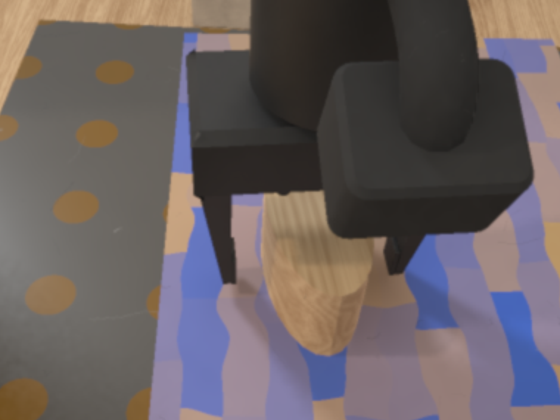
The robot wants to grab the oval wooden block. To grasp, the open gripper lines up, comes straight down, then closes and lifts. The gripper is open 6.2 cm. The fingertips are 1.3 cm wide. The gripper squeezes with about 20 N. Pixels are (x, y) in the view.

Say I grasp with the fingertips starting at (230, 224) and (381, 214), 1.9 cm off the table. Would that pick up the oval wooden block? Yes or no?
Yes
